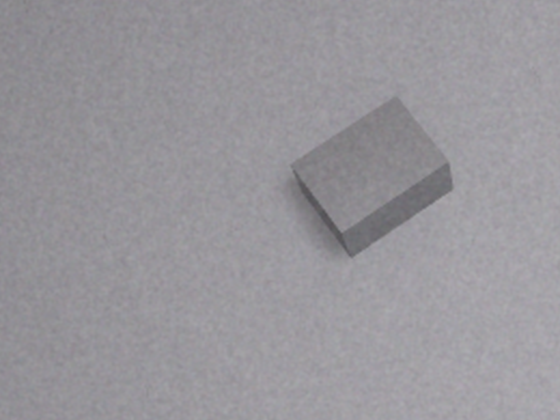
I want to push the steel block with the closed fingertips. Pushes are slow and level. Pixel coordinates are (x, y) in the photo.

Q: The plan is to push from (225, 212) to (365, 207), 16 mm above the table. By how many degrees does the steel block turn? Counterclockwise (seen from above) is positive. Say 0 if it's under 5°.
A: 29

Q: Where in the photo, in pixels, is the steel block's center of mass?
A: (373, 176)
